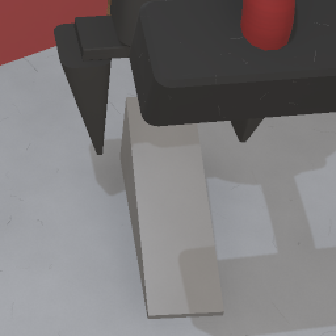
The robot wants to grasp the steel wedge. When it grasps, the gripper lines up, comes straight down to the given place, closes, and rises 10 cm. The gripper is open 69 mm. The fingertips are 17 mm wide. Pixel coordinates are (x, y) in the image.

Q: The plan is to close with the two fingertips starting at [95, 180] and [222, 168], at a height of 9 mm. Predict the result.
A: It's held firmly, and lifts cleanly.
